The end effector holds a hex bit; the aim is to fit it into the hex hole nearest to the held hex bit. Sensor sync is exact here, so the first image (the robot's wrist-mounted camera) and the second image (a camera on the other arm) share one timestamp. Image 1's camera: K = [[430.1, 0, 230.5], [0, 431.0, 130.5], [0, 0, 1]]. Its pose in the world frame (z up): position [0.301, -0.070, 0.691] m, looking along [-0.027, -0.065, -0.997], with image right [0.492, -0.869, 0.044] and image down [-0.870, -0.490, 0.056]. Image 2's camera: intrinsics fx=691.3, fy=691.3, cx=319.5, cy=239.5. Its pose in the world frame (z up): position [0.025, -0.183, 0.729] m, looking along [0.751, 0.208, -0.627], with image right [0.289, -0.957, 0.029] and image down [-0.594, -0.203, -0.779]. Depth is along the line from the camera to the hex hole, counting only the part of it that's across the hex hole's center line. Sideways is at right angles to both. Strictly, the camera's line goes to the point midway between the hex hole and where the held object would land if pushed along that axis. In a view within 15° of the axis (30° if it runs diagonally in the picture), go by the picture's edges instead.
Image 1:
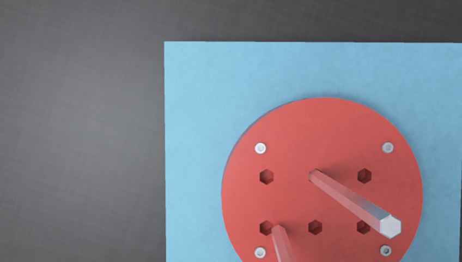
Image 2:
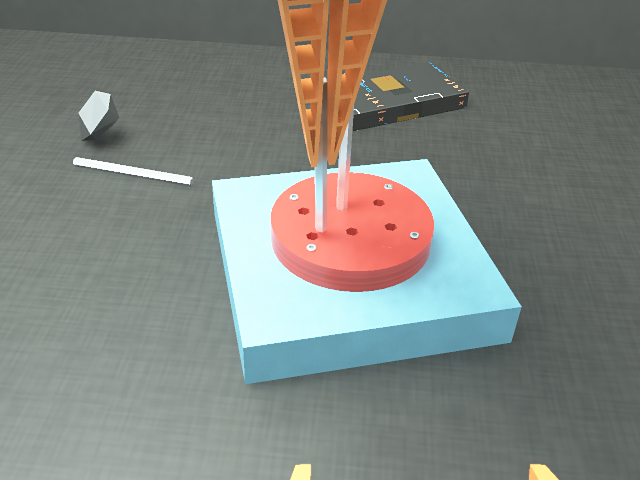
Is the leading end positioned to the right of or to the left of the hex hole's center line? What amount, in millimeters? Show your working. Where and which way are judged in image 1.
Leading end at [277, 231], hex hole at [266, 228]
Gap along the axis ≈ 4.0 mm
Pushed straight in, it lands at [276, 228]
Its miss has a component of 8.6 px right
Scale that way ≈ 2.55 px/mm
Offset = 8.6 / 2.55 = 3.4 mm
Answer: right, 3.4 mm
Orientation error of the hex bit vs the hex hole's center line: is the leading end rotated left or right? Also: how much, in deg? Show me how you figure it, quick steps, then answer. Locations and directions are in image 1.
Leading end at [277, 231]
20 mm back along its center line: [284, 251]
If it were straight, that would be at [287, 248]
The difference has a component of 3.6 px left
At about 2.97 px/mm, that's 3.6 / 2.97 = 1.2 mm
Its rear end leans asin(1.2 / 20) = 3° that way, so its leading end points right
Answer: right, 3°
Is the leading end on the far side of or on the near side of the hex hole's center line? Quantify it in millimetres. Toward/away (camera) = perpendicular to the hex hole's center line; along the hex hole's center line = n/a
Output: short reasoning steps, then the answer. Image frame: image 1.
Image 1: leading end at [277, 231], hex hole at [266, 228]
Image 2: leading end at [321, 228], hex hole at [312, 236]
Let g be the gap along the axis, d the offset away from image 1's camera, and s the offset to the right in image 1
s ≈ 3.4 mm
In image 1 it looks 3.0 mm out along the axis: 0.3 g + 0.95 d - 0.03 s = 3.0
In image 2 it looks 3.5 mm out along the axis: 0.78 g - 0.48 d + 0.39 s = 3.5
Solving: g = 4.0 mm, d = 2.0 mm
Answer: far side, 2.0 mm
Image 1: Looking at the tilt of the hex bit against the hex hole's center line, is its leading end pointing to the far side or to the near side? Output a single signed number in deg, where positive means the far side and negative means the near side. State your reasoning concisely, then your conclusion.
If it were straight, the hex bit would be seen about 18° from end-on
It's seen about 20° from end-on
Its rear end leans 20 - 18 = 2° to the far side, so its leading end points to the near side
Answer: -2
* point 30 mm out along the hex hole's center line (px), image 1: [278, 254]
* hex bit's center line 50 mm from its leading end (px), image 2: [320, 139]
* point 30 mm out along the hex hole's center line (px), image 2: [314, 183]
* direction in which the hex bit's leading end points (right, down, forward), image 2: [0.00, 0.74, 0.67]
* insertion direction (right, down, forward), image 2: [-0.03, 0.78, 0.63]
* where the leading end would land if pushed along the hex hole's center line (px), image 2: [320, 235]
